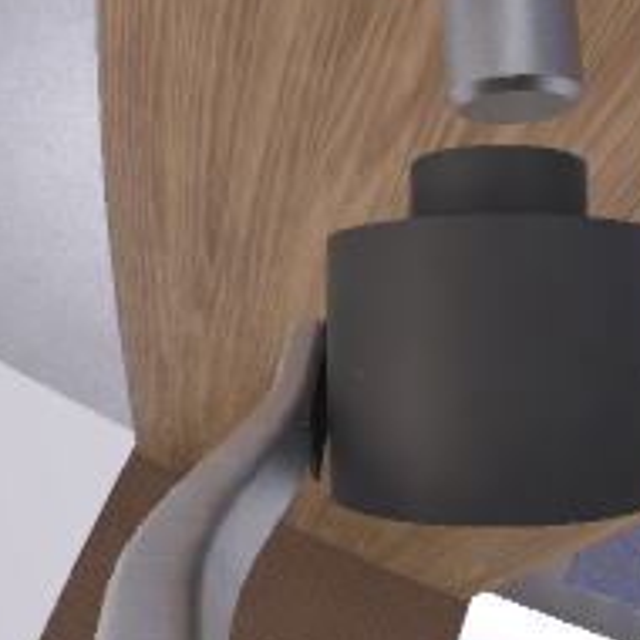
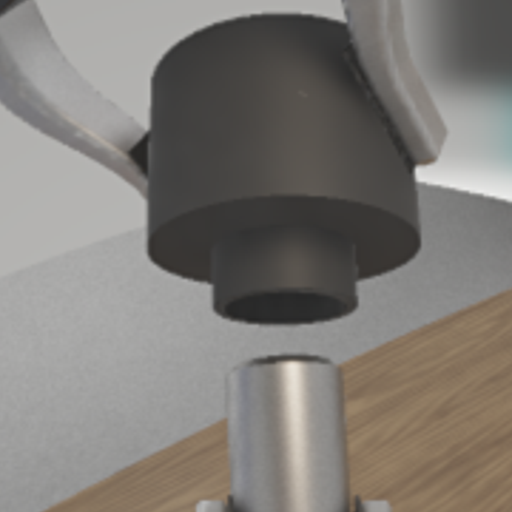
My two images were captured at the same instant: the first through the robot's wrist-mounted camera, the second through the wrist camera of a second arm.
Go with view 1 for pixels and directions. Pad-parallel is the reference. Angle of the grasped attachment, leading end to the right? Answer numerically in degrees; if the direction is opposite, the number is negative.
0

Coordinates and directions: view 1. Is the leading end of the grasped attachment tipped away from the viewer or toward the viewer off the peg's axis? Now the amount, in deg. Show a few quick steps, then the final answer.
If it were straight, the grasped attachment would be seen about 78° from end-on
It's seen about 77° from end-on
Its tail end leans 78 - 77 = 1° toward the viewer, so its leading end points away from the viewer
Answer: away, 1 deg

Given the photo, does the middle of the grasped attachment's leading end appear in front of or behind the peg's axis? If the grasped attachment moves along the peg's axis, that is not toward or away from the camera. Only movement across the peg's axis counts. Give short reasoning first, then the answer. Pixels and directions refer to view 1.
View 1: leading end at (498, 165), peg at (516, 108)
View 2: leading end at (285, 309), peg at (283, 365)
Let g be the gap along the axis, d the offset away from view 1's camera, and s the offset to the right in view 1
s ≈ -3.4 mm
In view 1 it looks 9.1 mm out along the axis: 0.96 g + 0.28 d = 9.1
In view 2 it looks 1.0 mm across the axis (right is positive): 0.55 d - 0.84 s = 1.0
Solving: g = 10.5 mm, d = -3.4 mm
Answer: in front

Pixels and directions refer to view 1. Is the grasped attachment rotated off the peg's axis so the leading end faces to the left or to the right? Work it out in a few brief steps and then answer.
Leading end at (498, 165)
50 mm back along its center line: (501, 476)
If it were straight, that would be at (515, 475)
The difference has a component of 13.9 px to the left
At about 6.23 px/mm, that's 13.9 / 6.23 = 2.2 mm
Its tail end leans asin(2.2 / 50) = 3° that way, so its leading end points to the right
Answer: right
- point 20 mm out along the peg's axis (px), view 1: (523, 225)
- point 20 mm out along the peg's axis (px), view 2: (277, 272)
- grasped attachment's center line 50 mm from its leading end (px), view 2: (278, 96)
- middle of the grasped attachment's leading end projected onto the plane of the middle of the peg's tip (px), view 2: (288, 360)
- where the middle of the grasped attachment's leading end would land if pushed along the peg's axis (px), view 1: (494, 104)

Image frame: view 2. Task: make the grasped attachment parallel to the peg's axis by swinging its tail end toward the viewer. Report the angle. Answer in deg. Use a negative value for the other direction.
-2
